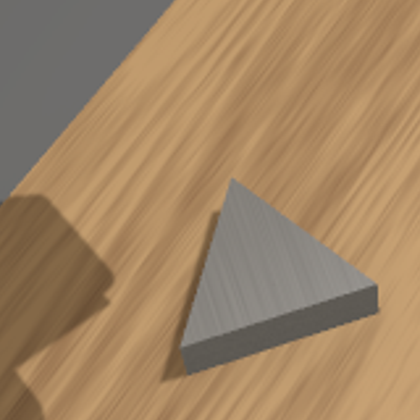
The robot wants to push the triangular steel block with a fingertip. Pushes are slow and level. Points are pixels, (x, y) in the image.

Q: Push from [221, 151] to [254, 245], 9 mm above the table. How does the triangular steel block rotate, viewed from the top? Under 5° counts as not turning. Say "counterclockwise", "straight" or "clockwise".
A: straight
